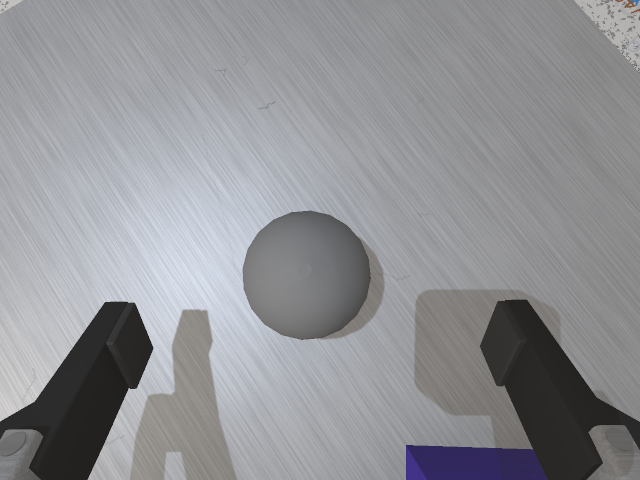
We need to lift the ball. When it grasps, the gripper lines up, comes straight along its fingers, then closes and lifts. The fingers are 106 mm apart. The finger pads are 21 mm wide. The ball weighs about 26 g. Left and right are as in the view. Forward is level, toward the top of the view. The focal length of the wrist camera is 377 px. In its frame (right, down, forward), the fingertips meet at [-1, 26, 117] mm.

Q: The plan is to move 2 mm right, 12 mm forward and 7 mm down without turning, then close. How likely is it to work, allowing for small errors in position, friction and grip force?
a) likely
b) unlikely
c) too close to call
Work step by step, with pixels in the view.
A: Open fingertips: [162, 287] and [481, 286]
Their height above the table: 25 mm
Way in: clear.
The fingers overlap it by 16 mm from their tips.
Width at the pads: 40 mm
Once gripped, the pads press on it about 15° from head-on.
Weight: about 26 g
Center of mass: [306, 274]
The pads can hold that.
Answer: a
